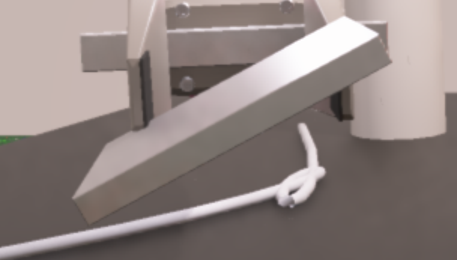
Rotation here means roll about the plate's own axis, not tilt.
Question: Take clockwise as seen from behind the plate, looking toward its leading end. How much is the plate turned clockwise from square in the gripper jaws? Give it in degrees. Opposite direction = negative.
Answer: 26

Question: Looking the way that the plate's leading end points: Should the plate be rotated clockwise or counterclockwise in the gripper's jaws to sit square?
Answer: counterclockwise

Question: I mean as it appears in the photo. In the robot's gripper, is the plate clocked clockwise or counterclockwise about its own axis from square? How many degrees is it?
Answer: counterclockwise, 26 deg

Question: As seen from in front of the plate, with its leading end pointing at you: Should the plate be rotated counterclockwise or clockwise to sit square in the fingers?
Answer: clockwise
